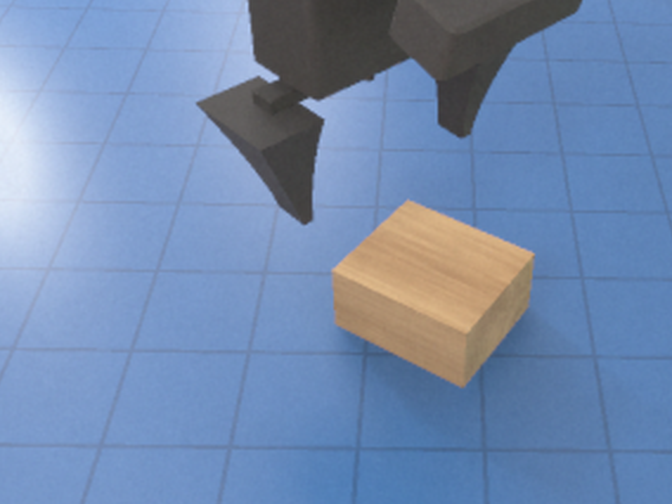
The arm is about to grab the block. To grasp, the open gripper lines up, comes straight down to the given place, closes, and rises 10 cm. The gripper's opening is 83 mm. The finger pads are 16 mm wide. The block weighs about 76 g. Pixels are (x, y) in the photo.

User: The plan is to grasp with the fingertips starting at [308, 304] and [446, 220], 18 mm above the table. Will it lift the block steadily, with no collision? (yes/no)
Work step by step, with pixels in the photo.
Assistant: Way in: clear.
The fingers overlap it by 15 mm from their tips.
Width at the pads: 60 mm
Once gripped, the pads press on it about 5° from head-on.
Weight: about 76 g
Center of mass: [434, 289], 29 mm horizontally from the middle of where it's gripped
The pads can hold that.
Answer: yes
